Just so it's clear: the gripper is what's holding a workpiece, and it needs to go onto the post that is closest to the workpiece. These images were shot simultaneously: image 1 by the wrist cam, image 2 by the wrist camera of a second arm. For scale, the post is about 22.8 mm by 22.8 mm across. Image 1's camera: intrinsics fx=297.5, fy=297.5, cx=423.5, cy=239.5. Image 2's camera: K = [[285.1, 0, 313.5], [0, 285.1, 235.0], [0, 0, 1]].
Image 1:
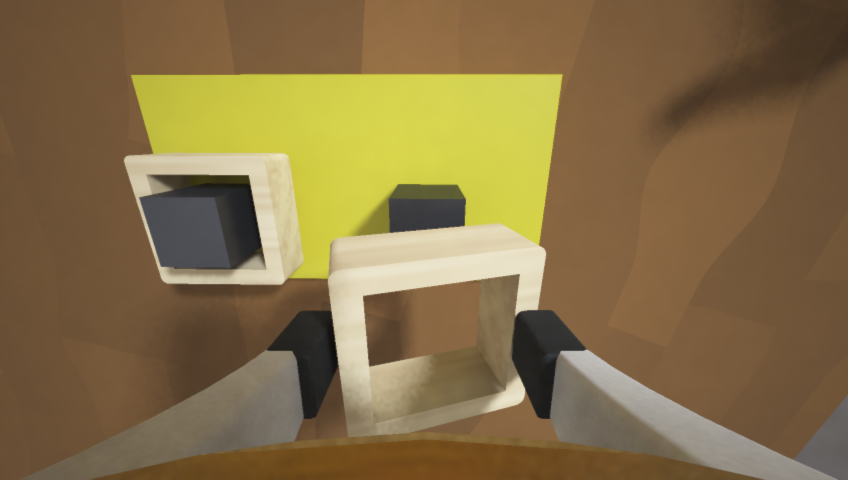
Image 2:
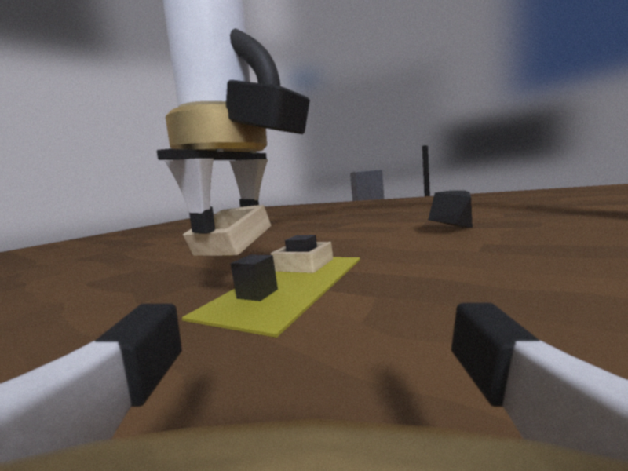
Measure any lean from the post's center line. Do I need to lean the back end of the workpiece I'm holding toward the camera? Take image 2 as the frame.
No.
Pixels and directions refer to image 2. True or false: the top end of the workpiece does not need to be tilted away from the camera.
False
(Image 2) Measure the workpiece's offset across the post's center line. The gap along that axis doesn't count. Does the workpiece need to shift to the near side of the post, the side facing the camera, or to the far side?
near
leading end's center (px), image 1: [423, 307]
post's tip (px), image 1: [426, 235]
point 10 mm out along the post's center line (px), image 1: [426, 247]
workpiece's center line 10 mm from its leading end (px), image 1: [434, 329]
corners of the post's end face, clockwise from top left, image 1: [388, 198], [466, 199], [462, 269], [391, 269]
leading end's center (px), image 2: [233, 240]
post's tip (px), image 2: [252, 259]
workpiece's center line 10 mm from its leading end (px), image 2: [228, 228]
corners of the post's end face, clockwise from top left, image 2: [230, 263], [250, 254], [273, 255], [254, 264]
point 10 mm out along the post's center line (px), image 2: [250, 246]
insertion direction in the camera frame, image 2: [0.12, 0.98, 0.18]
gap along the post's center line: 15 mm
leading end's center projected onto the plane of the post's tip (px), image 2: [236, 258]
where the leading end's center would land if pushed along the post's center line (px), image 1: [424, 282]
